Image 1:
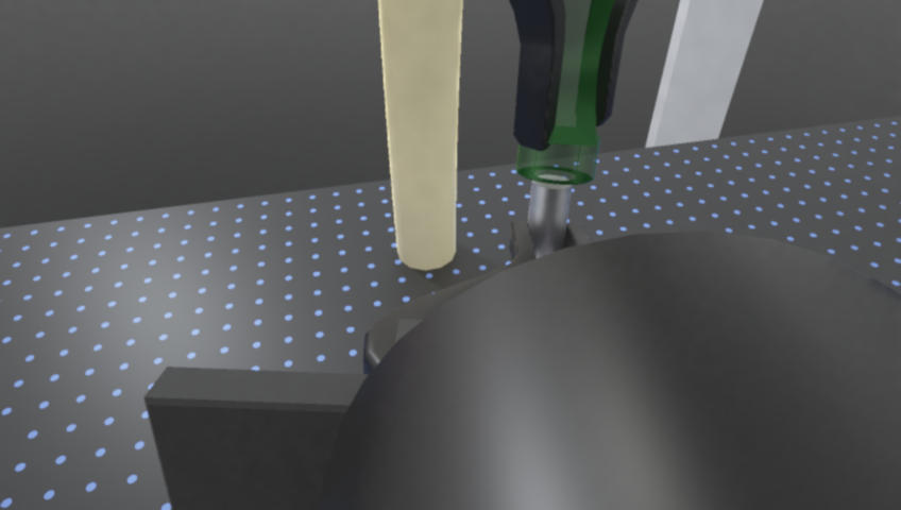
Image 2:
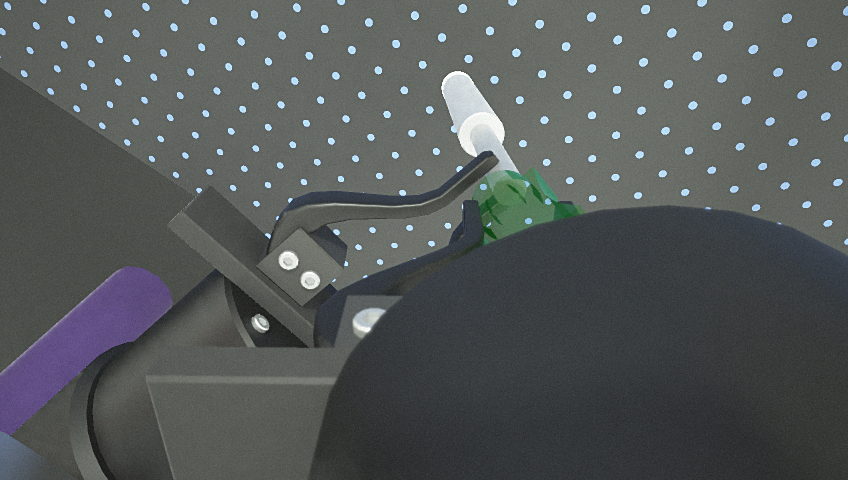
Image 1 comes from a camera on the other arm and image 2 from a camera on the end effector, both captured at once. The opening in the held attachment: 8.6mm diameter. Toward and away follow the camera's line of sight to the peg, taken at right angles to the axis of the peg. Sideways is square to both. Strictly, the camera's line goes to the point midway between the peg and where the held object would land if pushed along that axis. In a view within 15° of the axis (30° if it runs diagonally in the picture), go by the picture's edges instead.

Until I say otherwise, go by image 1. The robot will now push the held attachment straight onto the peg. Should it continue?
Not yet. Swing the held attachment's rear end 6 deg toward the viewer, pivoting on its leading end. Move the held attachment 3 mm away from the viewer. Then push it straight on.
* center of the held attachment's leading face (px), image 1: (554, 174)
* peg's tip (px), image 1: (552, 181)
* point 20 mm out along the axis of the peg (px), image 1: (564, 83)
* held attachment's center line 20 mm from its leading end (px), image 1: (567, 71)
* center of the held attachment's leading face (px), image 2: (502, 200)
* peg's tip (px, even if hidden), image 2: (510, 190)
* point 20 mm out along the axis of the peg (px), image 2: (525, 221)
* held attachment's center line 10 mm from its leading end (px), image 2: (513, 213)
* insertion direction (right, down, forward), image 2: [-0.03, -0.42, 0.91]
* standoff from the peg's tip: 3 mm
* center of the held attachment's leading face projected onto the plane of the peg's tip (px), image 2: (500, 196)
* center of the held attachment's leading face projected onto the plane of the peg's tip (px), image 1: (553, 186)
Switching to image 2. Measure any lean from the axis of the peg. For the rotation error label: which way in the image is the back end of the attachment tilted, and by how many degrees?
Right, 6°
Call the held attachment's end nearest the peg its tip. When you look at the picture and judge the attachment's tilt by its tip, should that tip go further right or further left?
The tip should go further right.
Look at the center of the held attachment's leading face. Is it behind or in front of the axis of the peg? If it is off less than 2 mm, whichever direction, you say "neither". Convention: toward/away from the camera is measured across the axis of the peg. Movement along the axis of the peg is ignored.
neither
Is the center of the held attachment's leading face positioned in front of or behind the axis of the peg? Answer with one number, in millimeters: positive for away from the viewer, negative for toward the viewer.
0
